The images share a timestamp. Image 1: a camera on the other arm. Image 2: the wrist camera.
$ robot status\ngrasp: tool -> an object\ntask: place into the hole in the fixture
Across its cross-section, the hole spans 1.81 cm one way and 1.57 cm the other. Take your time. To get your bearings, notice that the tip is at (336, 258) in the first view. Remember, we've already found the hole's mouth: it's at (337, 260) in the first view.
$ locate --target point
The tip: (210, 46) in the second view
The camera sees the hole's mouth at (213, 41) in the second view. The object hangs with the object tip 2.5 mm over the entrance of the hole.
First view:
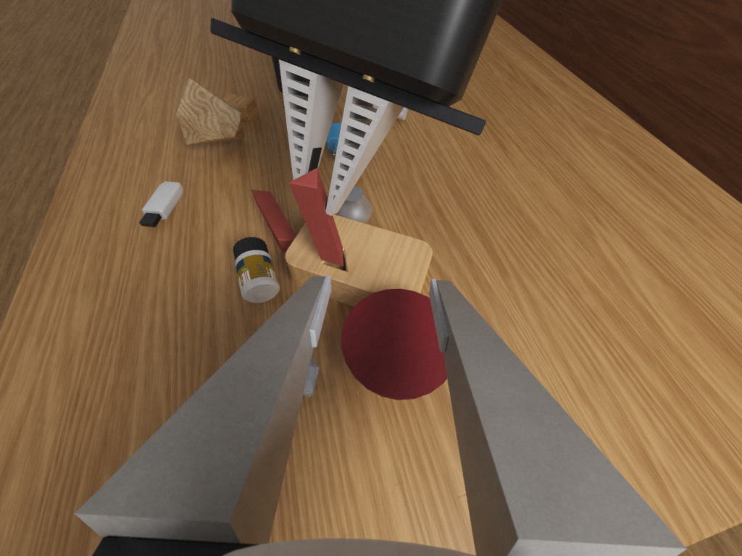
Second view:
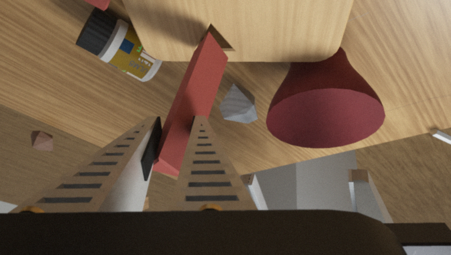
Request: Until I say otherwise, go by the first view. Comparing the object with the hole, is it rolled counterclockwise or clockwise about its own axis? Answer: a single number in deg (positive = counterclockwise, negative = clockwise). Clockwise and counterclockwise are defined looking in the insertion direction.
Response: -4.5

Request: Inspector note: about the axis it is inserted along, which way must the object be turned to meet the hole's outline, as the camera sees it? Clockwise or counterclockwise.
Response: counterclockwise

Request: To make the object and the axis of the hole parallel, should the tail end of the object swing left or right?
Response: Right

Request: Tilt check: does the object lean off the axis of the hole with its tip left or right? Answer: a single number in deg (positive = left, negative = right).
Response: -8.5

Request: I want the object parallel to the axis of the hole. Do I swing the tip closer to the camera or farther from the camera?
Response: Farther

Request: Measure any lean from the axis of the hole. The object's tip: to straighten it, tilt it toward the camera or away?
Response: Away, by 4.2°.

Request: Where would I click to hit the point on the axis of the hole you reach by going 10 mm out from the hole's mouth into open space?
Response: (336, 251)

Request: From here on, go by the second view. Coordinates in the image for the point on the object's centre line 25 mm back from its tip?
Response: (195, 86)

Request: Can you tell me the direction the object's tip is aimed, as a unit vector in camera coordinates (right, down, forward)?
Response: [0.26, -0.85, 0.46]

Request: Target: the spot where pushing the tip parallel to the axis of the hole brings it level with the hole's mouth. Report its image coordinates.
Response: (211, 42)

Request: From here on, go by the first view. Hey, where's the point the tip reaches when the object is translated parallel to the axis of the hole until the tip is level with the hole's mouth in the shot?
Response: (336, 260)

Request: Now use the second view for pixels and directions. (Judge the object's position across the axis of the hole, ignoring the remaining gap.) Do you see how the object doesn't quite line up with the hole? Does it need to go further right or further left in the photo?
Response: It needs to go further right.
